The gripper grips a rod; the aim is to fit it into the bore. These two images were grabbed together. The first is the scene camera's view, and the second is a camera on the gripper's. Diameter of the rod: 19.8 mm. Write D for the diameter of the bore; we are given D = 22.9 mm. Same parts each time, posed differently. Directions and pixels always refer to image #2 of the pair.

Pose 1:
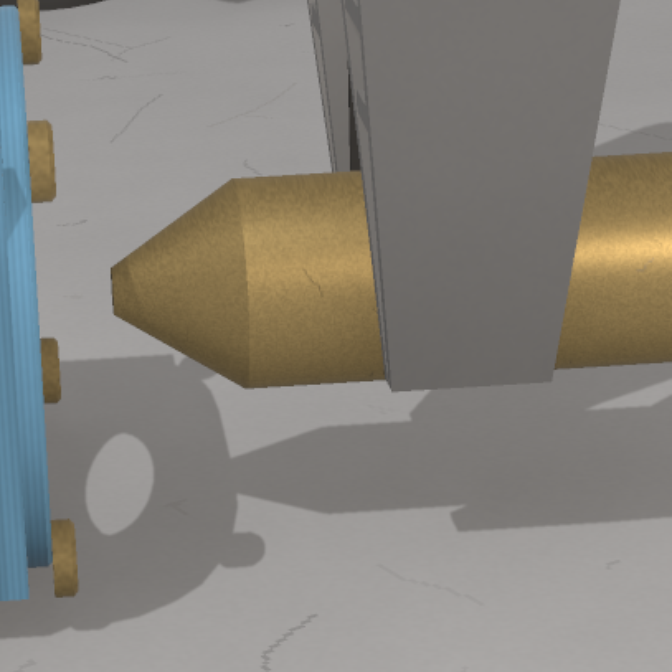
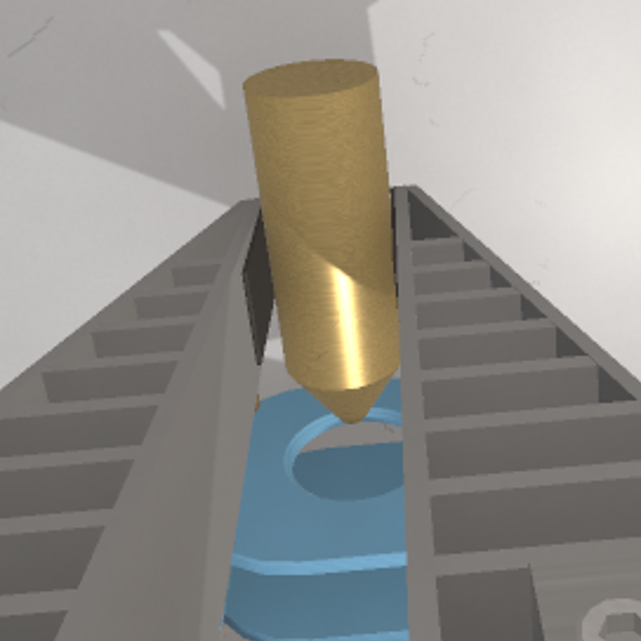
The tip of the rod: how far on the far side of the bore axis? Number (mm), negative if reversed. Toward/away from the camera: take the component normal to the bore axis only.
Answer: 0
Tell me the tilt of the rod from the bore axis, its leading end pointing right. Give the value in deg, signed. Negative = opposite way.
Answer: 0
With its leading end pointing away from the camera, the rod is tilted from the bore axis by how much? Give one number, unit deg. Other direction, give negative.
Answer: 0
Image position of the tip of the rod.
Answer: (352, 415)
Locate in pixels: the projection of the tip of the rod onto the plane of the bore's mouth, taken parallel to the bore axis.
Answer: (357, 450)
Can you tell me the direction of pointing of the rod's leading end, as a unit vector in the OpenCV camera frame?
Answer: [0.08, 0.92, 0.38]

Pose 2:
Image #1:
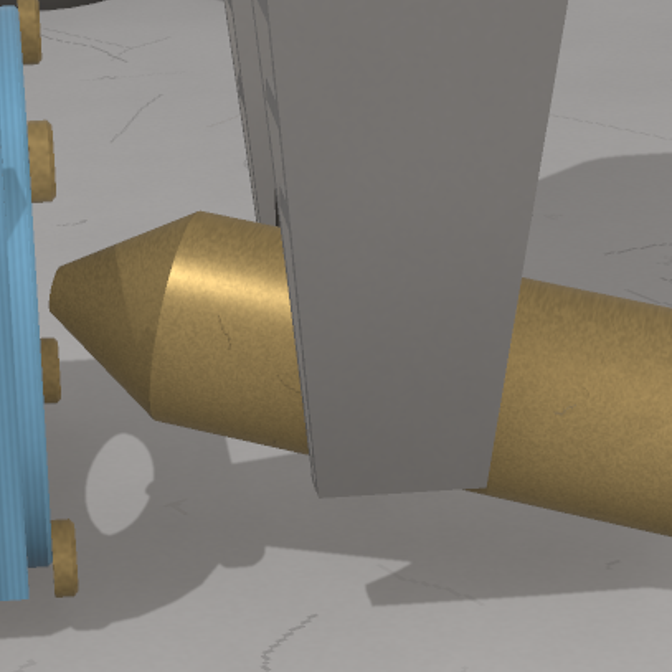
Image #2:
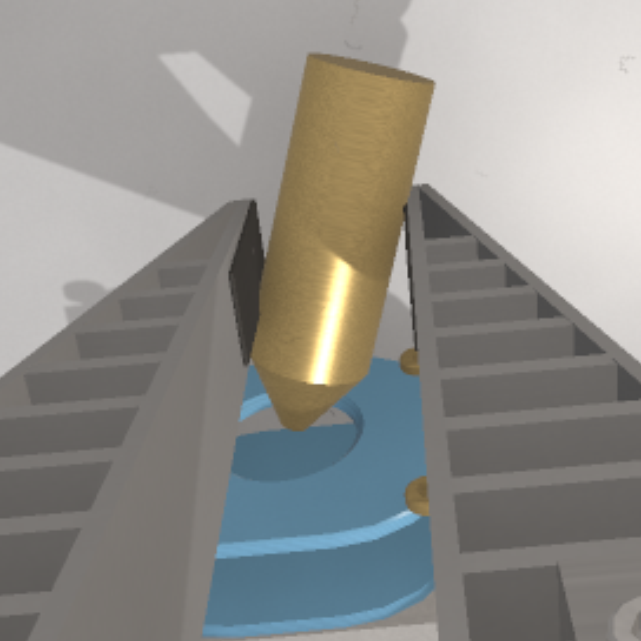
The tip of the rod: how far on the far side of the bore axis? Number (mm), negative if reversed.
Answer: -1
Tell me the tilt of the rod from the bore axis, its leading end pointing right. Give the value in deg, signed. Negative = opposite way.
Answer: -19
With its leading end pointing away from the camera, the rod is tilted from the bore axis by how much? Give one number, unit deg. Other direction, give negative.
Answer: -7
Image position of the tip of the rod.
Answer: (294, 424)
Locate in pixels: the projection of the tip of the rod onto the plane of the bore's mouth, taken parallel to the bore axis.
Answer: (295, 434)
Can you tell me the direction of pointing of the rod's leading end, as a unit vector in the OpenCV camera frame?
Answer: [-0.22, 0.95, 0.20]

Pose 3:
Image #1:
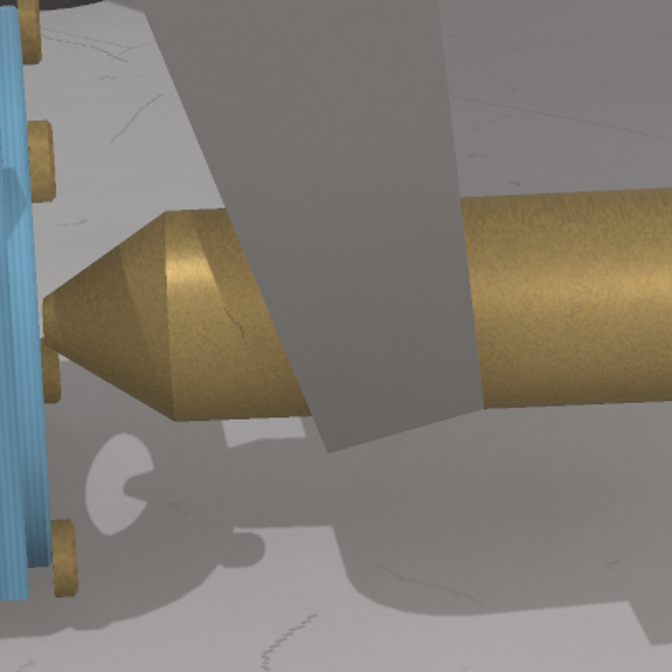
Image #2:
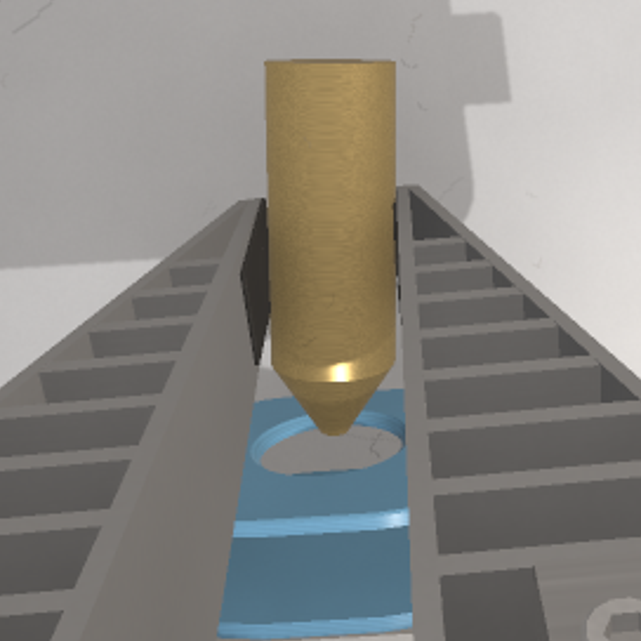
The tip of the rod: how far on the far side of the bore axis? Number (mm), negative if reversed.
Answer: +2
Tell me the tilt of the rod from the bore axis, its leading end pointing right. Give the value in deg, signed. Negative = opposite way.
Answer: -4
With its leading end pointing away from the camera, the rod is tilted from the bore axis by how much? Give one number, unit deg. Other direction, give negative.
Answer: +1
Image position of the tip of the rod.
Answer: (334, 430)
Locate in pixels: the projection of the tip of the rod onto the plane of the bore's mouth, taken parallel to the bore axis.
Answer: (334, 434)
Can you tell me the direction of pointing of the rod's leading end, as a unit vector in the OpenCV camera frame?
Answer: [-0.01, 0.99, 0.17]

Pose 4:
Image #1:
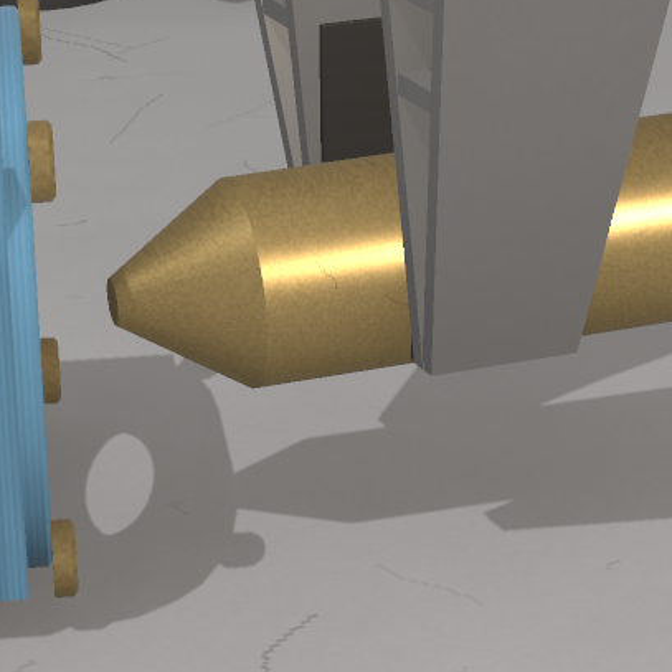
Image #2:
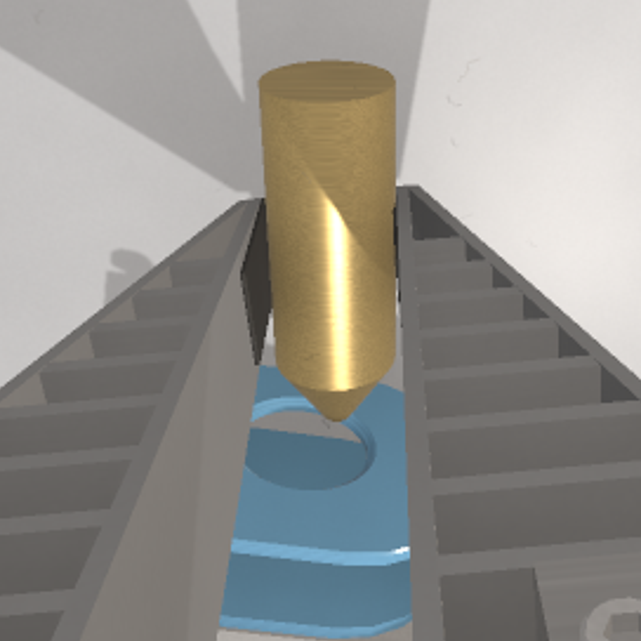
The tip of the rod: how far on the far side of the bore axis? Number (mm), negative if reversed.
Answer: 0
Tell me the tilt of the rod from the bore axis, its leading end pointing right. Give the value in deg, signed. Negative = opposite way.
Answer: +10
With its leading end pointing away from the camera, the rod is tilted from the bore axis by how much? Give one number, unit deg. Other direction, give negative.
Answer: +2
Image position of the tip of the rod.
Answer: (337, 413)
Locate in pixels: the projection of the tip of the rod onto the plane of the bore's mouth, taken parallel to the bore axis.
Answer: (331, 446)
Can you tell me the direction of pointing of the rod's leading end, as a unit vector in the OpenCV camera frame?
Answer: [-0.01, 0.91, 0.41]

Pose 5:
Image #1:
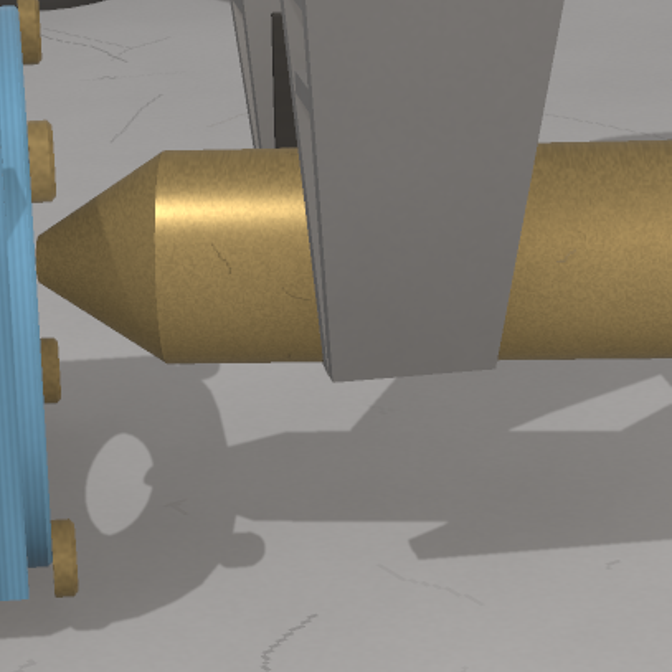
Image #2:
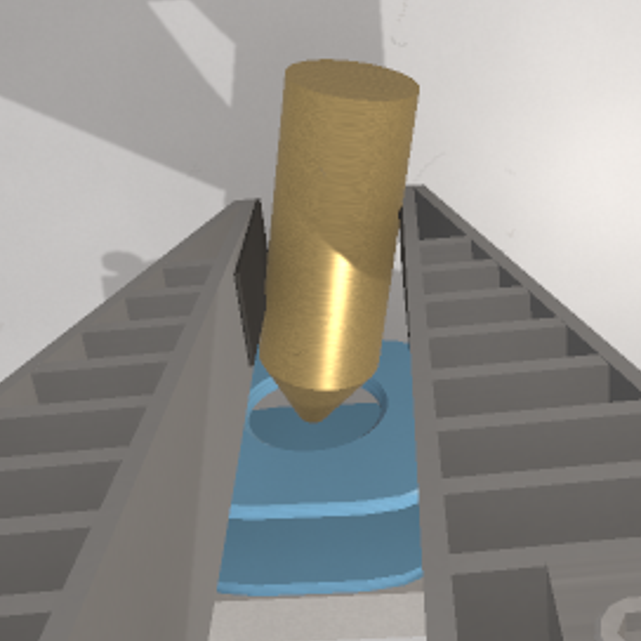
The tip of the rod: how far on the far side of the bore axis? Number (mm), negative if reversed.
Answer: -4
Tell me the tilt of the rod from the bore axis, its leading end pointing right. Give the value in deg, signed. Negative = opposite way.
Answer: -9
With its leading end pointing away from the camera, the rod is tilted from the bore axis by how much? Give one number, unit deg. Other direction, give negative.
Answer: +1
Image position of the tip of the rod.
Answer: (312, 415)
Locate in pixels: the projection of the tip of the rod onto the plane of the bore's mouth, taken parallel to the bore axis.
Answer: (312, 417)
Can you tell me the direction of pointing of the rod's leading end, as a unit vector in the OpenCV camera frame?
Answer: [-0.14, 0.91, 0.38]
